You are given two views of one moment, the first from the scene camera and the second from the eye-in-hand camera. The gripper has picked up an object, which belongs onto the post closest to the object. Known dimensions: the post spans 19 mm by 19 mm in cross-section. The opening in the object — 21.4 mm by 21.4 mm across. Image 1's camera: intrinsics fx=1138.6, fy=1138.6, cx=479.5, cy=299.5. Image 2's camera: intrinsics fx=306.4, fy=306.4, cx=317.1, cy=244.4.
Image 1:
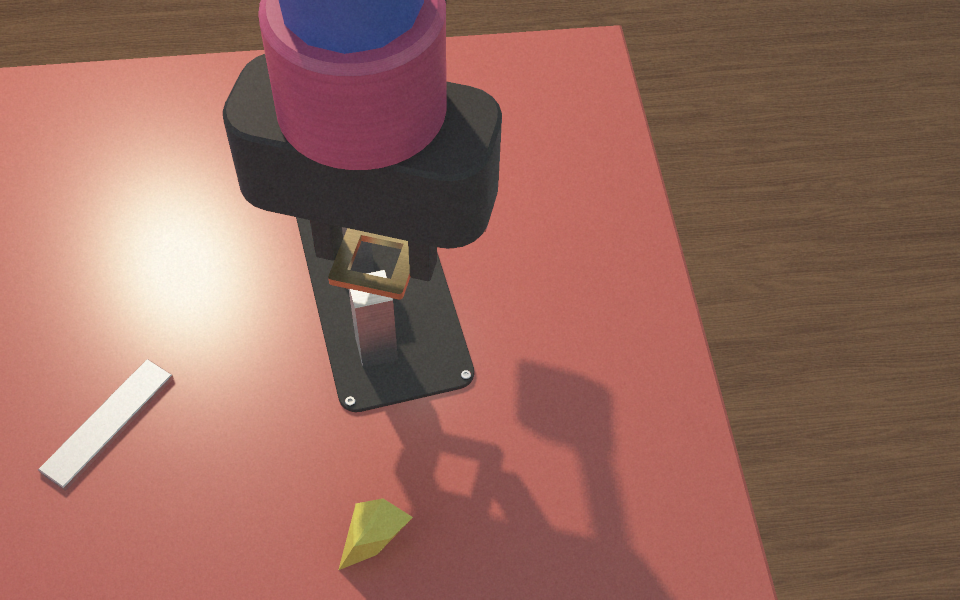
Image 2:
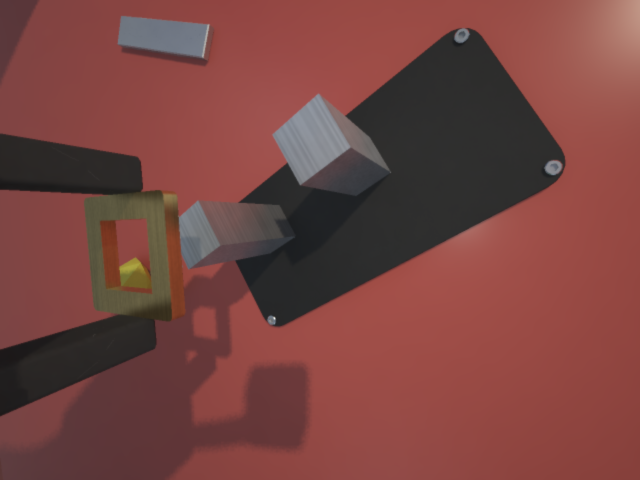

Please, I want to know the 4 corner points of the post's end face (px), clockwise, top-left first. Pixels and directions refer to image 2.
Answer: [168, 226], [198, 200], [220, 245], [188, 269]

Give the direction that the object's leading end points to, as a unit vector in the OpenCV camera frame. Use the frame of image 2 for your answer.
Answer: [0.42, -0.09, 0.90]

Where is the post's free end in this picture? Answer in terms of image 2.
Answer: [193, 235]

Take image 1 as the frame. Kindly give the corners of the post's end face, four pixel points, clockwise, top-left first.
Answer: [347, 277], [384, 269], [392, 300], [354, 308]

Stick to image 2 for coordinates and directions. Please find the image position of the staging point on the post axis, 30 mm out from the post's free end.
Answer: [110, 241]

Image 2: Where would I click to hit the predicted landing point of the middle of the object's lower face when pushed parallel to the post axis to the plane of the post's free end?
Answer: [195, 247]

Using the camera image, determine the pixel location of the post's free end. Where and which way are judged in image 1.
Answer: [369, 288]

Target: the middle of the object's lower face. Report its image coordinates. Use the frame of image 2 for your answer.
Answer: [140, 254]

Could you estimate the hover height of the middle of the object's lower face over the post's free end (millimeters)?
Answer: 22 mm

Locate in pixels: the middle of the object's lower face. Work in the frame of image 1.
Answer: [376, 262]

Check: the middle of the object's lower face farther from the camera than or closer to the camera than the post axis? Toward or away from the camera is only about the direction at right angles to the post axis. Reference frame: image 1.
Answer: closer

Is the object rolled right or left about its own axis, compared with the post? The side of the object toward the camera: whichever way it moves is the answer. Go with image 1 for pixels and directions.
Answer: left

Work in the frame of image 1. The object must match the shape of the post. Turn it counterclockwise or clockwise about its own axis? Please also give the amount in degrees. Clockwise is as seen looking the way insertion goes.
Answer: counterclockwise, 29°

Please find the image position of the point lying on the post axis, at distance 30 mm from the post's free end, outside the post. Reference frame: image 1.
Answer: [365, 252]

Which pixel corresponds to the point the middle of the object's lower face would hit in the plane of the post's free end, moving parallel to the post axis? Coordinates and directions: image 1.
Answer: [378, 289]

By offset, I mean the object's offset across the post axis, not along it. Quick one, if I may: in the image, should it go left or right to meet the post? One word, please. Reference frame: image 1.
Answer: left

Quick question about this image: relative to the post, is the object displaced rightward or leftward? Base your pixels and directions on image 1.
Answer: It's displaced rightward.
